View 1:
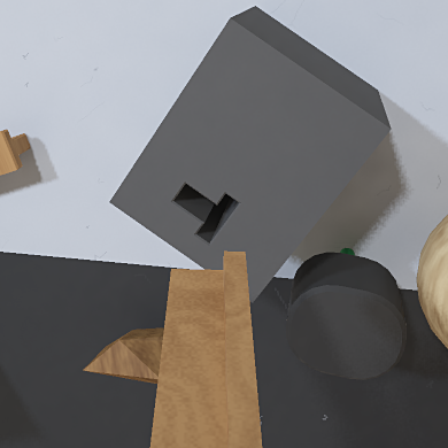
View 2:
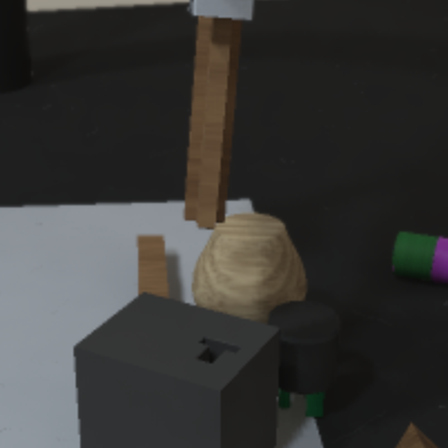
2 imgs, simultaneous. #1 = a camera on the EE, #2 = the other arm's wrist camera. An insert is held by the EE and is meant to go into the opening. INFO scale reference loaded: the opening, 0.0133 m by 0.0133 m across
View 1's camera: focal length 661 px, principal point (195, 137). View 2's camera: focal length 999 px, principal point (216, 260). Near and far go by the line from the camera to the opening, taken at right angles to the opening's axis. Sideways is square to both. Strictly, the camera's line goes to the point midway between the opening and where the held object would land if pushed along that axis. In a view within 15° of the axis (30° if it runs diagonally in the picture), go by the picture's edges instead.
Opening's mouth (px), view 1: (201, 208)
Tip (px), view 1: (207, 281)
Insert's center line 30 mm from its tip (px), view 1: (205, 399)
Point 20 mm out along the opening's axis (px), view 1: (183, 240)
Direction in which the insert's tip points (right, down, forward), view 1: [0.03, -0.34, 0.94]
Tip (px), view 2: (205, 224)
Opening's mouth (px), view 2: (213, 350)
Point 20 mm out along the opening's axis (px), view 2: (213, 297)
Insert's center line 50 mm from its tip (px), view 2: (217, 64)
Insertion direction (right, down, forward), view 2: [0.00, 0.90, 0.44]
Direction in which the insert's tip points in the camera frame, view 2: [-0.08, 0.96, 0.27]
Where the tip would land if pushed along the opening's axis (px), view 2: (205, 336)
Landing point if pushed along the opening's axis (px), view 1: (239, 203)
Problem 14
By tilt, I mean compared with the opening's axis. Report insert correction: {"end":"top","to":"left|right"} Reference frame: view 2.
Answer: {"end":"top","to":"left"}
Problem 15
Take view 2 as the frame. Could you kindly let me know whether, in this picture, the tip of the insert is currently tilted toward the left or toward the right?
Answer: The tip is tilted toward the left.
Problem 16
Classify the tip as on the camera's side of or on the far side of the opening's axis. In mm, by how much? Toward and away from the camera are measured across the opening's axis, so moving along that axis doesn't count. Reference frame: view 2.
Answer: Far side, 9.1 mm
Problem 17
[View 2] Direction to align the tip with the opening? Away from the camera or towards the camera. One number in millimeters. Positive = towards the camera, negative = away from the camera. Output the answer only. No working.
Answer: 9.1
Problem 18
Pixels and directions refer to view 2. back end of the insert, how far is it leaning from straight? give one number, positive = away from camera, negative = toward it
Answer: +10.5°
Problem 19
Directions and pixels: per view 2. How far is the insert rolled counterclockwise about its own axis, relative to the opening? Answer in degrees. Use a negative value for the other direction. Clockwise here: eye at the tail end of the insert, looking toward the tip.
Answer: 31.9
